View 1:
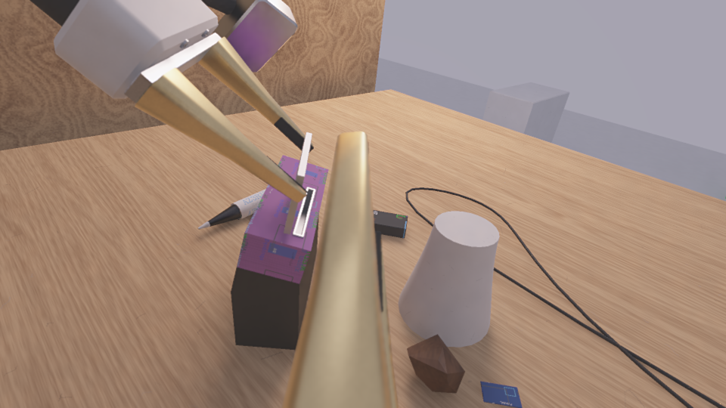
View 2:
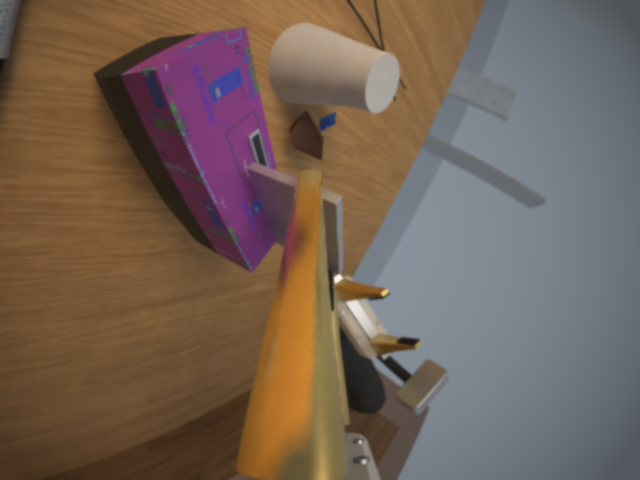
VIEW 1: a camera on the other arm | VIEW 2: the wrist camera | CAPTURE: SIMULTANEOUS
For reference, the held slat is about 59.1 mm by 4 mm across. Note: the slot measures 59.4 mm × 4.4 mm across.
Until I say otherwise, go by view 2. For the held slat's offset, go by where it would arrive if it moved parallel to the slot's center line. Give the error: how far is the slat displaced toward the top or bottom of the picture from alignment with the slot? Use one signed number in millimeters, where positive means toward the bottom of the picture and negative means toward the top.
+10.8 mm
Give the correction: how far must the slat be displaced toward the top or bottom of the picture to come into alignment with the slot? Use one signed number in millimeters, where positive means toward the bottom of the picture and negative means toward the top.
-10.8 mm
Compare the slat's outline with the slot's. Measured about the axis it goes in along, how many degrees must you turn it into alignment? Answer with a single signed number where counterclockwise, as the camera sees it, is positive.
-4 degrees
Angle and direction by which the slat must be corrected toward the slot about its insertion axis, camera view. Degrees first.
4° clockwise
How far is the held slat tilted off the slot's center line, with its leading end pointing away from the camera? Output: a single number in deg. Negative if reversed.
0
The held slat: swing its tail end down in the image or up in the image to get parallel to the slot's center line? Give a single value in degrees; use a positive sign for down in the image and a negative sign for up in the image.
-3
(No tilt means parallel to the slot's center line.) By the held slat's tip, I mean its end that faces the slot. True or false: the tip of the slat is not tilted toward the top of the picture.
False
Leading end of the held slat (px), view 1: (292, 206)
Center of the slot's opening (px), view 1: (305, 209)
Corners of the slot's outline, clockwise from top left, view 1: (308, 188), (314, 189), (302, 235), (295, 233)
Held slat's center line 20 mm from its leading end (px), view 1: (298, 181)
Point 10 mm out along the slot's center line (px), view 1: (309, 197)
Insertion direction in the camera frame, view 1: [-0.33, 0.81, 0.48]
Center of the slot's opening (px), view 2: (269, 186)
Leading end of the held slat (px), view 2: (266, 208)
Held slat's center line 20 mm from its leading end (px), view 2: (299, 224)
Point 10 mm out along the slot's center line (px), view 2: (285, 191)
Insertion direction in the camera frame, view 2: [-0.87, -0.36, 0.34]
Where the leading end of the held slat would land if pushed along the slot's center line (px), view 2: (261, 206)
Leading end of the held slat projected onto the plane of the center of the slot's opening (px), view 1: (291, 210)
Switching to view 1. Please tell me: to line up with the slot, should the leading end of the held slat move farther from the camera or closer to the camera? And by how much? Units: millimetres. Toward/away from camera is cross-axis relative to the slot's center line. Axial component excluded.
6.2 mm farther
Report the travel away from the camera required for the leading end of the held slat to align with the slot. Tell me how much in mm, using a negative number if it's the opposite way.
6.2
